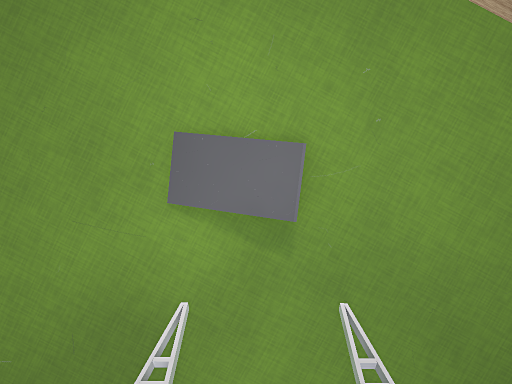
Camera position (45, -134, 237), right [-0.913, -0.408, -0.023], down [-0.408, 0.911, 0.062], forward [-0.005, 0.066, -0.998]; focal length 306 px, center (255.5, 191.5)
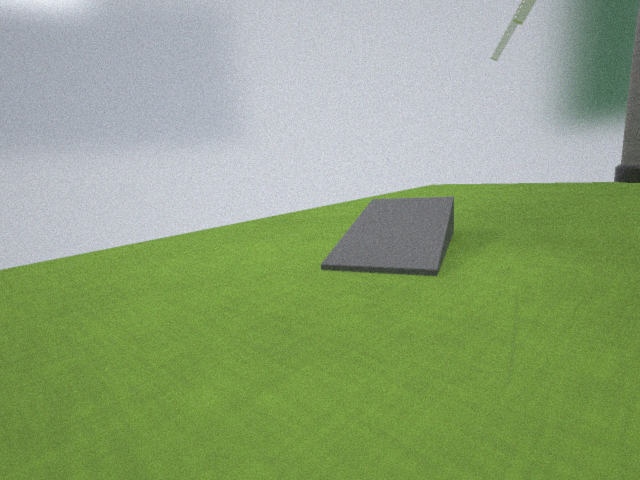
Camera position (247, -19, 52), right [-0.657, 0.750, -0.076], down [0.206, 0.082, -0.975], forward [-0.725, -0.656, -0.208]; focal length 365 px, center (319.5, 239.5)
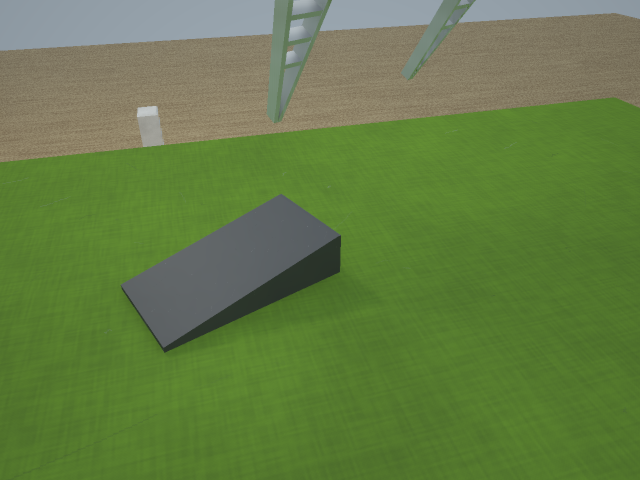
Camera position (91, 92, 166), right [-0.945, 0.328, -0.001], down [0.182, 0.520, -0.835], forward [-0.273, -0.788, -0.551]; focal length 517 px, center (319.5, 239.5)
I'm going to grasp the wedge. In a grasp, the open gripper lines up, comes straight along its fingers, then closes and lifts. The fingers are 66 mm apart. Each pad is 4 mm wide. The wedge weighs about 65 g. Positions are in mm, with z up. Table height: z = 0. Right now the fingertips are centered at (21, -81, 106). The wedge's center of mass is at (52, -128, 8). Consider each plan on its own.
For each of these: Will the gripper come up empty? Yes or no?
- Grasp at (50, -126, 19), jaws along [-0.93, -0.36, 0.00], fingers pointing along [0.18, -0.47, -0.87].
Yes
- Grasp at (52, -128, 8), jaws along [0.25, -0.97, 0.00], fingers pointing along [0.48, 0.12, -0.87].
No
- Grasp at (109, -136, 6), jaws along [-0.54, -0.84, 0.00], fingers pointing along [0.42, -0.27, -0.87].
Yes
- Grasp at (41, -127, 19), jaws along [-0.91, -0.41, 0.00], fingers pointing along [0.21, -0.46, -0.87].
Yes
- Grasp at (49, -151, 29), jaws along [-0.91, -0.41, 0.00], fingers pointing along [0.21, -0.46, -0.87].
Yes
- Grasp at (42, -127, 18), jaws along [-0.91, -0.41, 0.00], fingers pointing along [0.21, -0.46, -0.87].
Yes
